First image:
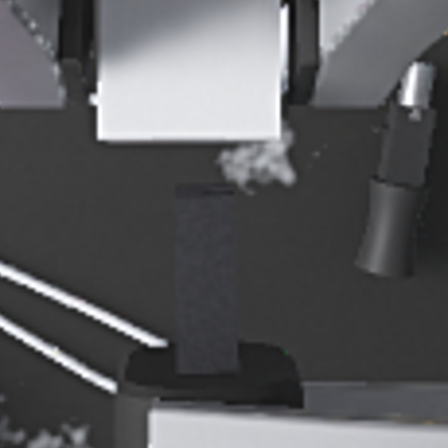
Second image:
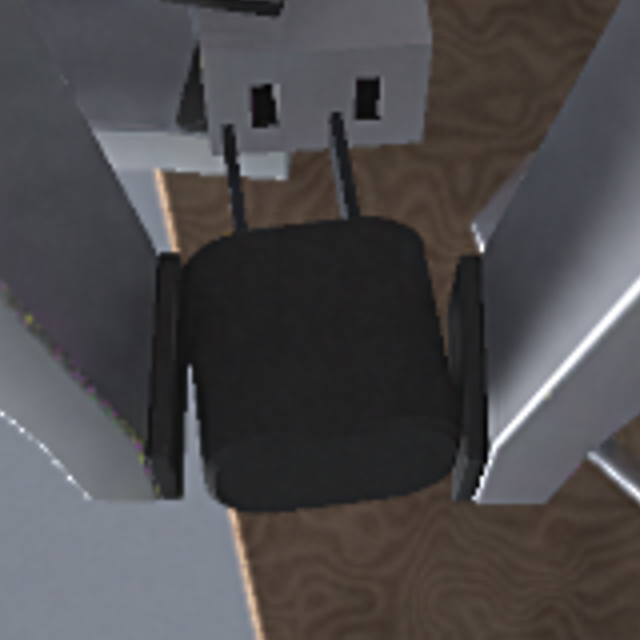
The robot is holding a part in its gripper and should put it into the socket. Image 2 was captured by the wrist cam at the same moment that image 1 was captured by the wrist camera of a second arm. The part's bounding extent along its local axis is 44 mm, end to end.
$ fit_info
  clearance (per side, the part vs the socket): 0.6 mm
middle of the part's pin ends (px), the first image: [203, 188]
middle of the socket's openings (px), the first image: [189, 140]
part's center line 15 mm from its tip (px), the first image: [206, 327]
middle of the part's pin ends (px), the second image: [281, 133]
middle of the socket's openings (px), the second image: [316, 102]
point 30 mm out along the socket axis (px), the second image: [339, 319]
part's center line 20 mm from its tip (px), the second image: [304, 275]
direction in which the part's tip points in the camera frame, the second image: [-0.14, -0.89, 0.44]
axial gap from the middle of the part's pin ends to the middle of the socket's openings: 5.3 mm
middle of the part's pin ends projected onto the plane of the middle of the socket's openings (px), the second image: [278, 97]
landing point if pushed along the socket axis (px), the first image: [203, 139]
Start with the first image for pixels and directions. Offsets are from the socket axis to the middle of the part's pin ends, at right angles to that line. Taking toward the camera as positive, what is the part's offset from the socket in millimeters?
4.6 mm
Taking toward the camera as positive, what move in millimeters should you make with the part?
-4.6 mm
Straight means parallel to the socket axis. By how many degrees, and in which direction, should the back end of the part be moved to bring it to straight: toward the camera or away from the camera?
3°, toward the camera
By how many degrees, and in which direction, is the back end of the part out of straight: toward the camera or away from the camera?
3°, away from the camera
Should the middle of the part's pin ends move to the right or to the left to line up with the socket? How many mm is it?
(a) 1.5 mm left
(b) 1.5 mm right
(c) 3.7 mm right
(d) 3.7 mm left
a
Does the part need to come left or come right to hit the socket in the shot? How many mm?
Left, 1.5 mm
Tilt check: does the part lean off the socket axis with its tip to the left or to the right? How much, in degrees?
1 deg left
